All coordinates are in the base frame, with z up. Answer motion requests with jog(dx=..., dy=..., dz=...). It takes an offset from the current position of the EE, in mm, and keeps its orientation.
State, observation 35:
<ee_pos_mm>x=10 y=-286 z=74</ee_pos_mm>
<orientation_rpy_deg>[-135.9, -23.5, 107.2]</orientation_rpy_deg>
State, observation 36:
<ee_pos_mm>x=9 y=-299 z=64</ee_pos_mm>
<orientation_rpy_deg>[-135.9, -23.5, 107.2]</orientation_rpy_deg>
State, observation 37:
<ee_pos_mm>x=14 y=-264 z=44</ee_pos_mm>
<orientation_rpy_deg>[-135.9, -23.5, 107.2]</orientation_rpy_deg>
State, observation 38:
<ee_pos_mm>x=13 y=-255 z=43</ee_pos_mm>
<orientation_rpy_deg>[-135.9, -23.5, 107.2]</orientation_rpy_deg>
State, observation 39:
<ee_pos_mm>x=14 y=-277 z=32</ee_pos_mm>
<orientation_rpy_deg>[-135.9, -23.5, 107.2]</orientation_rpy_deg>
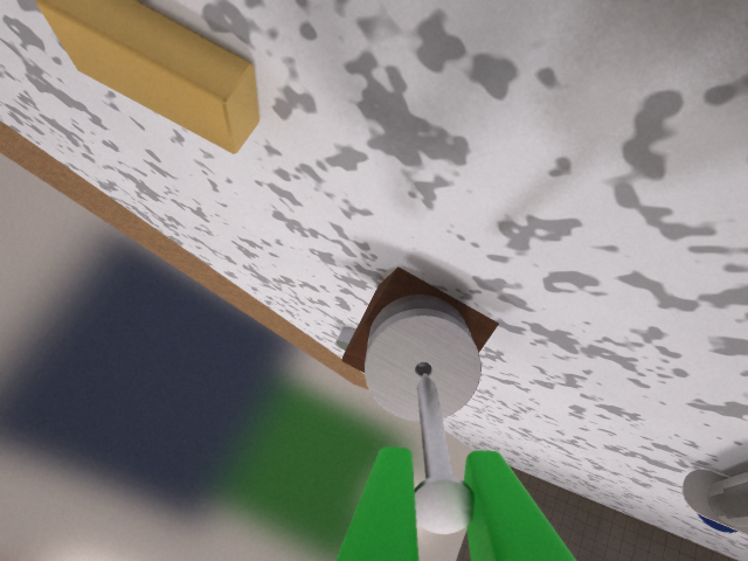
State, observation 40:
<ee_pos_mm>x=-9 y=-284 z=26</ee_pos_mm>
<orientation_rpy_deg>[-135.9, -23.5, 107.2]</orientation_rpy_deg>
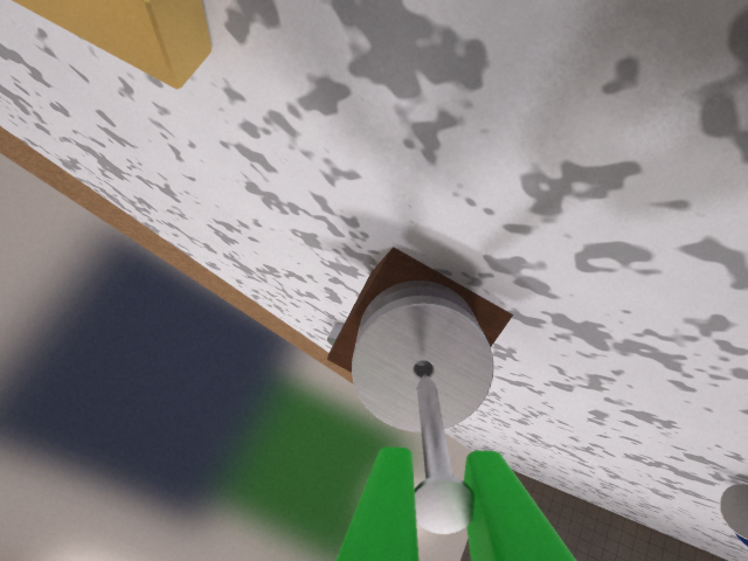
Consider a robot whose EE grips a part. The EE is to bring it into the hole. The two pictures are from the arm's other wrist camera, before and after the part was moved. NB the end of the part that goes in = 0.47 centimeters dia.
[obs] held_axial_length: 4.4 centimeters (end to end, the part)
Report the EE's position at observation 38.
x=13 y=-255 z=43

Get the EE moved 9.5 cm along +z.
jog(dx=0, dy=0, dz=95)
